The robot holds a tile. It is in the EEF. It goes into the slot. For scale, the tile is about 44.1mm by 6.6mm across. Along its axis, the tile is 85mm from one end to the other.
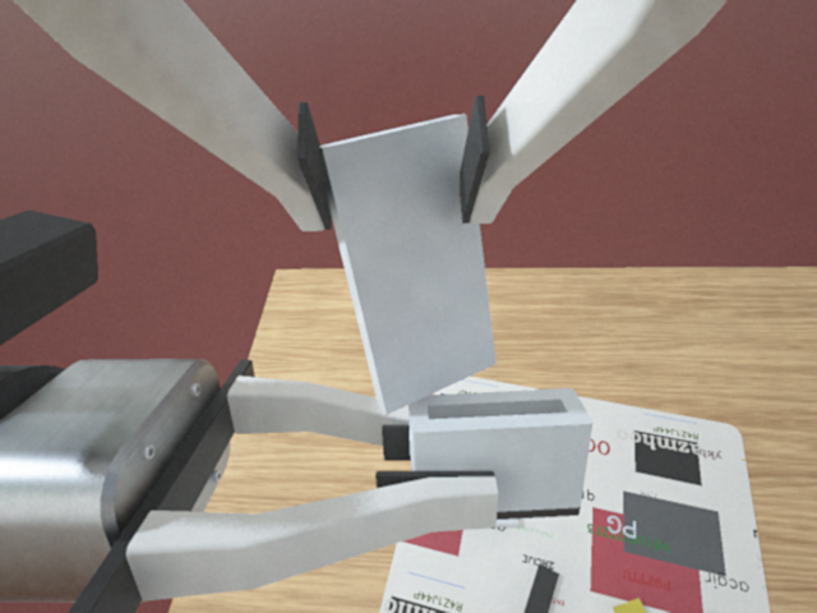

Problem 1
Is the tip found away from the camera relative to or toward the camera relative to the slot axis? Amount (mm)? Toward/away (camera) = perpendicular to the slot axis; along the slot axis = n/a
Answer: 8.5 mm away
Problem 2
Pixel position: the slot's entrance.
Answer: (496,409)
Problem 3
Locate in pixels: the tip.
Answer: (439,384)
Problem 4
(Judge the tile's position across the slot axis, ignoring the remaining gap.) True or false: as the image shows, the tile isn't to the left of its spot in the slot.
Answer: False
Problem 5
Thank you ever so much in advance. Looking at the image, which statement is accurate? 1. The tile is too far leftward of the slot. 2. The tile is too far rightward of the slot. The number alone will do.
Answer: 1
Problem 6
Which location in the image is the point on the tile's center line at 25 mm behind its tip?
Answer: (427,320)
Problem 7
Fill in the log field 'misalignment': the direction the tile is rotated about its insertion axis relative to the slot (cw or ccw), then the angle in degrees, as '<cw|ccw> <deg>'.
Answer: ccw 26
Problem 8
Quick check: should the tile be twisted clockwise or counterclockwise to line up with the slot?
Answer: clockwise
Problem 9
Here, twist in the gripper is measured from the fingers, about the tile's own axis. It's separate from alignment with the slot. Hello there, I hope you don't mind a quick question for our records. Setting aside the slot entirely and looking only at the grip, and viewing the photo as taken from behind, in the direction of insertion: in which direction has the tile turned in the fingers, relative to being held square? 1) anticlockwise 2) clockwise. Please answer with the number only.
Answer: 1
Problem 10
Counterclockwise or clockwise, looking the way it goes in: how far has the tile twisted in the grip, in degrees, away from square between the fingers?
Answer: counterclockwise, 26 degrees
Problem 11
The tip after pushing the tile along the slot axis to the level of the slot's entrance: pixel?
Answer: (439,392)
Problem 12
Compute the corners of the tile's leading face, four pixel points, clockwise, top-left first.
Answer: (378,406), (485,357), (496,364), (386,415)
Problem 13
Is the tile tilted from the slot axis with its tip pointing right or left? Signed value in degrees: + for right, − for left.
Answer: 8
